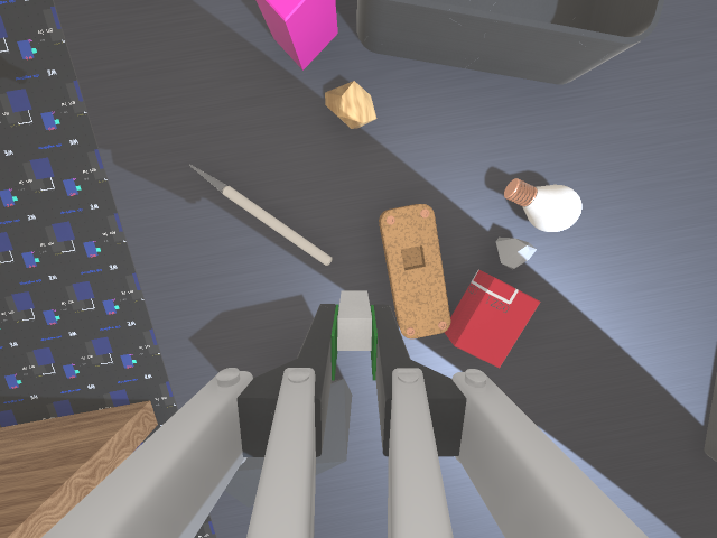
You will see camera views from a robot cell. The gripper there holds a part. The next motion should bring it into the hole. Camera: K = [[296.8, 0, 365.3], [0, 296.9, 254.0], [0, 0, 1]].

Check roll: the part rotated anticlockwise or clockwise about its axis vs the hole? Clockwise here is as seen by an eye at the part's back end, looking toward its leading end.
Clockwise
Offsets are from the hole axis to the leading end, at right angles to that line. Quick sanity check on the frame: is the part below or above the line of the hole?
Below
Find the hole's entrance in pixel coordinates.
(413, 258)
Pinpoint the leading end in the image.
(354, 303)
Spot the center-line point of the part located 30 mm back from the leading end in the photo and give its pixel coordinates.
(354, 331)
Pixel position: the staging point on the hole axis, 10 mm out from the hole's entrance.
(417, 261)
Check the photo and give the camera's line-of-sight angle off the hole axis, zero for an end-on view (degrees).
15 degrees
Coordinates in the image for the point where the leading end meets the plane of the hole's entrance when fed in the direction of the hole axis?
(353, 283)
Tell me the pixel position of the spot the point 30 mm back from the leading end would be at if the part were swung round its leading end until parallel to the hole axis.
(354, 331)
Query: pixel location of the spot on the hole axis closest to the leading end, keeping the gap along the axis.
(429, 271)
